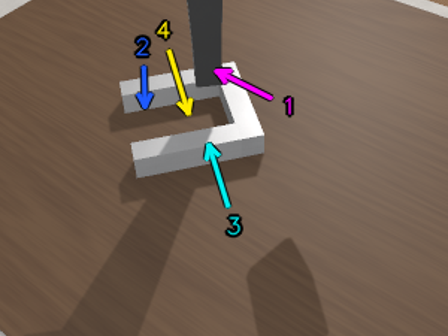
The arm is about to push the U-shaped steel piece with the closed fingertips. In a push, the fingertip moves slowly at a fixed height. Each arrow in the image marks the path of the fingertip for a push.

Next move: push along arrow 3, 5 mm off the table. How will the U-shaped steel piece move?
It slides along with almost no turn.
